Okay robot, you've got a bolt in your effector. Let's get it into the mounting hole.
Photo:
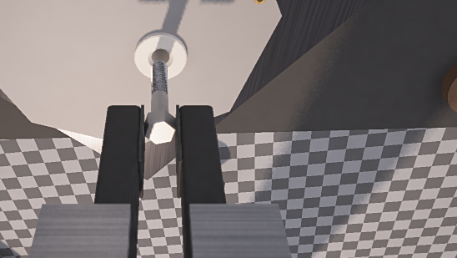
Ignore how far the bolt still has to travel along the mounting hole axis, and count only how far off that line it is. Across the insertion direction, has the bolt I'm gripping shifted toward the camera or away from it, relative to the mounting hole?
It has shifted away from the camera.
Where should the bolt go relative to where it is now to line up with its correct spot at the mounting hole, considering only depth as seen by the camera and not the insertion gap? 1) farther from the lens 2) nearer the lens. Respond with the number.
2
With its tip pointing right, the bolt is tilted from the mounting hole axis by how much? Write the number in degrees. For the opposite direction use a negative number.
-1.0
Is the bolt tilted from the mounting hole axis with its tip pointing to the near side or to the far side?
far side
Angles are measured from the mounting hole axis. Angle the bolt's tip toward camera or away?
toward
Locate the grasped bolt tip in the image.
(159, 67)
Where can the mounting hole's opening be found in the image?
(160, 58)
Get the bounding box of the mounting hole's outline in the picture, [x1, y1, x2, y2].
[151, 50, 169, 66]
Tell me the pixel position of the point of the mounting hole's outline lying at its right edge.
(169, 59)
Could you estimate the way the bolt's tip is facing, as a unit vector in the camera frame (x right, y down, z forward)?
[-0.01, -0.65, 0.76]
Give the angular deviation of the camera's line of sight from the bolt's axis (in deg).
32.2°
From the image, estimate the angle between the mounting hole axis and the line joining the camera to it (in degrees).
32.9°
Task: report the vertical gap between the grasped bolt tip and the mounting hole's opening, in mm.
2.9 mm
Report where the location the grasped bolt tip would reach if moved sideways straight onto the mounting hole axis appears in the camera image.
(160, 63)
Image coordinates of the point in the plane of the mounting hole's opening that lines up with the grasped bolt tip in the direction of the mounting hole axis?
(159, 62)
